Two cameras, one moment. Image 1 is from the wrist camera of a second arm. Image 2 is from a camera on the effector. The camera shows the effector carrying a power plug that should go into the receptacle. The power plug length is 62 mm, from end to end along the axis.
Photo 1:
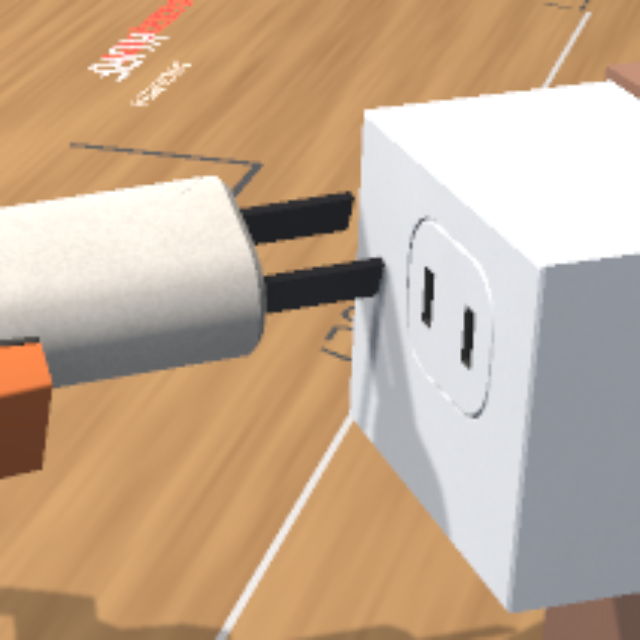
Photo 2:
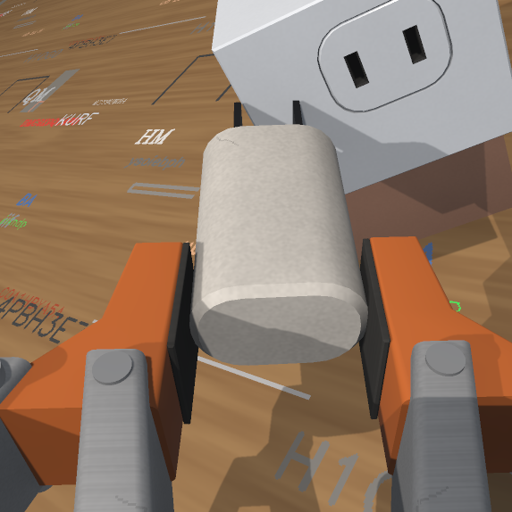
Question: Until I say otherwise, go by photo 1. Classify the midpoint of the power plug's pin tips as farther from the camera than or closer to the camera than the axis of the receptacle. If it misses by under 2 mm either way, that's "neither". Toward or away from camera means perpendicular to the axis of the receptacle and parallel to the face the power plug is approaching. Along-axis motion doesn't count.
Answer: farther

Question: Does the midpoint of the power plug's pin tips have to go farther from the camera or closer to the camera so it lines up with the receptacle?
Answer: closer

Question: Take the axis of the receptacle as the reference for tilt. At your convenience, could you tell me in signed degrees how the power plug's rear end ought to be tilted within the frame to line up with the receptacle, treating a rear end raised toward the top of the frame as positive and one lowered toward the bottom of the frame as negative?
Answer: +2°

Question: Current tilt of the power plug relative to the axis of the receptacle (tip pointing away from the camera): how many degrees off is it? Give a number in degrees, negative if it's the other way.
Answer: -1

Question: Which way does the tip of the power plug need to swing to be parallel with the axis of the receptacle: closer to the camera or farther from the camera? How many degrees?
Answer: farther, 1°

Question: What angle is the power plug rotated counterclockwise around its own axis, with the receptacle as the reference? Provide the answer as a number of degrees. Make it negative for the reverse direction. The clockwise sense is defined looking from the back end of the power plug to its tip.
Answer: -24
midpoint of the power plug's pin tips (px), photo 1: (365,242)
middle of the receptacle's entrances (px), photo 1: (447,317)
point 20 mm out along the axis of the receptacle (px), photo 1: (297,338)
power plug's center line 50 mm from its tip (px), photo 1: (15,299)
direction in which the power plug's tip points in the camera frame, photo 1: [0.97, -0.18, 0.15]
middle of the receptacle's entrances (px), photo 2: (385,57)
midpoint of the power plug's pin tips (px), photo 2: (267,113)
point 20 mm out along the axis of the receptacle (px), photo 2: (402,104)
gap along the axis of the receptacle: 0 mm
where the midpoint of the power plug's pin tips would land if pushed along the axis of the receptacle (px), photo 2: (267,112)
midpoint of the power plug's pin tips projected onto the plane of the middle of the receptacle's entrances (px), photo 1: (367,242)

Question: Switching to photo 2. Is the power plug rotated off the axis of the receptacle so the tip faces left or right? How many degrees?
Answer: left, 1°
